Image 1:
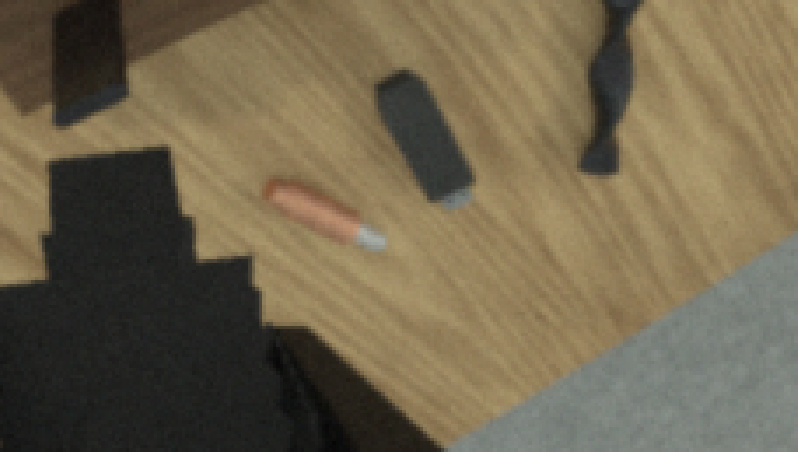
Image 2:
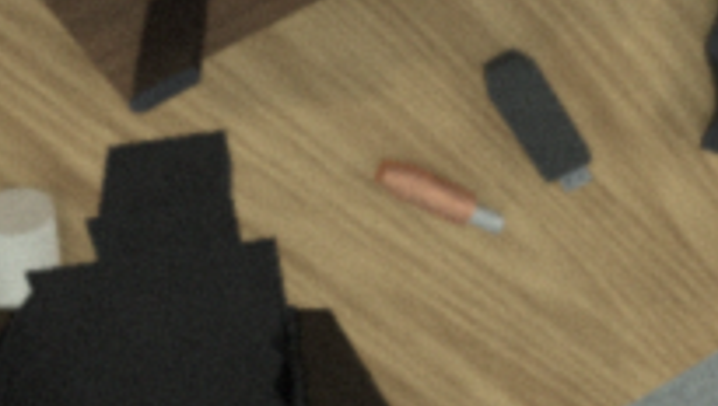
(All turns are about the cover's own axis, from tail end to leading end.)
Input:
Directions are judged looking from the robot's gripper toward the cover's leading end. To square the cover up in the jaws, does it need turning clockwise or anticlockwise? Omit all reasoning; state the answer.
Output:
clockwise
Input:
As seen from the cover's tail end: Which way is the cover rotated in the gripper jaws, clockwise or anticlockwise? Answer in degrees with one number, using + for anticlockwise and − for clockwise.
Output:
9
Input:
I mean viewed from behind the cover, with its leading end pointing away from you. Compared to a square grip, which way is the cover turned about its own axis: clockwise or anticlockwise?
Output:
anticlockwise
